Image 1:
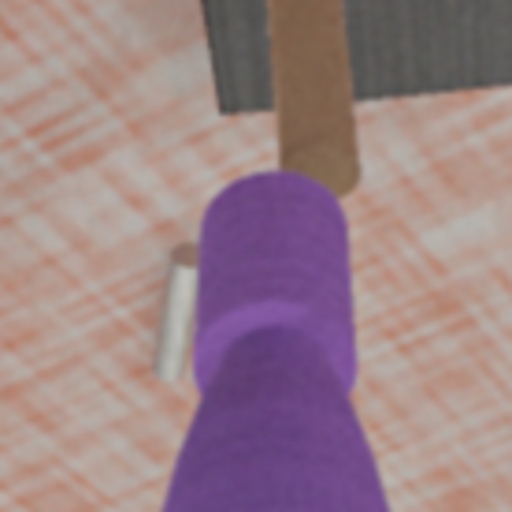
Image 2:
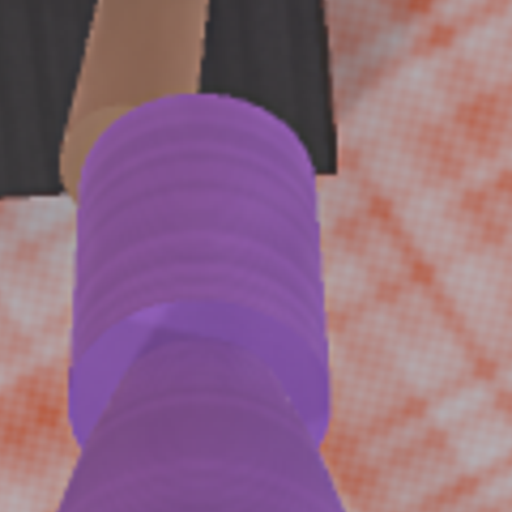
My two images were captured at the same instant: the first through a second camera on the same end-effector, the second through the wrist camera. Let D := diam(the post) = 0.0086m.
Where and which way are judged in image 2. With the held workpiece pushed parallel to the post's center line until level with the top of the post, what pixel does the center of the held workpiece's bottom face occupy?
(201, 153)
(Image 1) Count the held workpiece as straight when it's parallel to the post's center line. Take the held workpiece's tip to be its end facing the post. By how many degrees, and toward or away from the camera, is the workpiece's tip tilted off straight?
13 degrees, away from the camera.
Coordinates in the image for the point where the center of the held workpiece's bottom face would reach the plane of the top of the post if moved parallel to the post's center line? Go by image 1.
(271, 183)
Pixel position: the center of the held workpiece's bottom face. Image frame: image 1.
(274, 232)
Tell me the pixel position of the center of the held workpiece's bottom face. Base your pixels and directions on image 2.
(197, 190)
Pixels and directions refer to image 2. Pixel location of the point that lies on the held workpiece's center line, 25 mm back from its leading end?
(199, 440)
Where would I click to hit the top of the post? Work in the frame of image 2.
(123, 165)
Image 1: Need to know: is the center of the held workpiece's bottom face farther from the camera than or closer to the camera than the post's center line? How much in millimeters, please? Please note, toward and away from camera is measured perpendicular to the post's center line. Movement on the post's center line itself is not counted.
Farther, 1 mm
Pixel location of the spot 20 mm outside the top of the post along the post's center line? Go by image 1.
(334, 325)
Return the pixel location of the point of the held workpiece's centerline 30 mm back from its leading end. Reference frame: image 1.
(275, 427)
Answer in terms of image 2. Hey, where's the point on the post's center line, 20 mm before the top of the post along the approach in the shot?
(102, 283)
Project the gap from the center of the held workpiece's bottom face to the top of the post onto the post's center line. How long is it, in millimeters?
7 mm
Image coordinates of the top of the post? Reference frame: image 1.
(320, 175)
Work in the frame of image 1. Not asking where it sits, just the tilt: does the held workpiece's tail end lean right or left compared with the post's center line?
Left
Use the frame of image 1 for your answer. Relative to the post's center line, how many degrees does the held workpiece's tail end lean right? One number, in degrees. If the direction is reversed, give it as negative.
-2
